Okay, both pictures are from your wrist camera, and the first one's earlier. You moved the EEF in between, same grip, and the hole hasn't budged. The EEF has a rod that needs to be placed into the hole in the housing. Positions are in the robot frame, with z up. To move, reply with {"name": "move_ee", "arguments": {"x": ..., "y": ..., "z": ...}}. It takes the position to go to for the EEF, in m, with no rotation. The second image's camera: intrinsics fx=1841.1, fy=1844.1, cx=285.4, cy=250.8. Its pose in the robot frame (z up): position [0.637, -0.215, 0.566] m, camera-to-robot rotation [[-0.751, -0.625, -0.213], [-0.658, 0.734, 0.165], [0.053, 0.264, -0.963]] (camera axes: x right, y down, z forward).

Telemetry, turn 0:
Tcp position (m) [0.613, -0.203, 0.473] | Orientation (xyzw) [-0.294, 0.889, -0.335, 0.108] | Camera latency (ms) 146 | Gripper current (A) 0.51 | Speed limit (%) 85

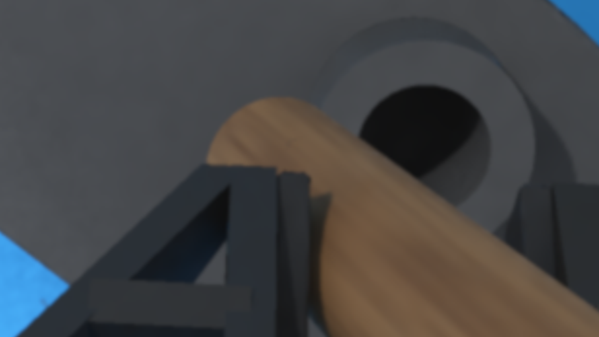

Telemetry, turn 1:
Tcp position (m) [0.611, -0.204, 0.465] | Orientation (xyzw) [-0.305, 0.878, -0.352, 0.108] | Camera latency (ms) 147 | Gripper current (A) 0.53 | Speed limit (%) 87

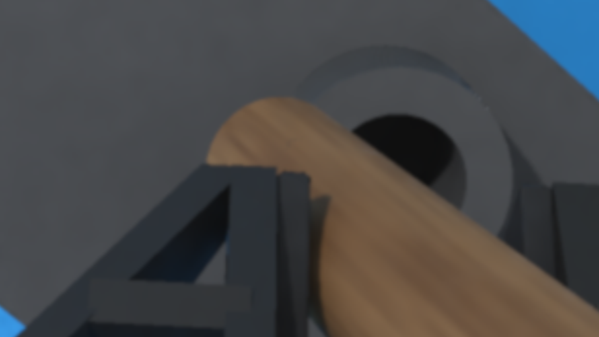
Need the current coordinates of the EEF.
[0.611, -0.204, 0.465]
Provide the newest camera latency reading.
147 ms
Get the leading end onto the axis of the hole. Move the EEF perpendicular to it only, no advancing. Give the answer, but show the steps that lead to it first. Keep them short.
Now at [0.611, -0.204, 0.465]
Move by [-0.008, -0.004, 0.000]
x: 0.611 - 0.008 = 0.603
y: -0.204 - 0.004 = -0.208
z: 0.465 + 0.000 = 0.465
Answer: {"name": "move_ee", "arguments": {"x": 0.603, "y": -0.208, "z": 0.465}}
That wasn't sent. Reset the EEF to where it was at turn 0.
{"name": "move_ee", "arguments": {"x": 0.613, "y": -0.203, "z": 0.473}}
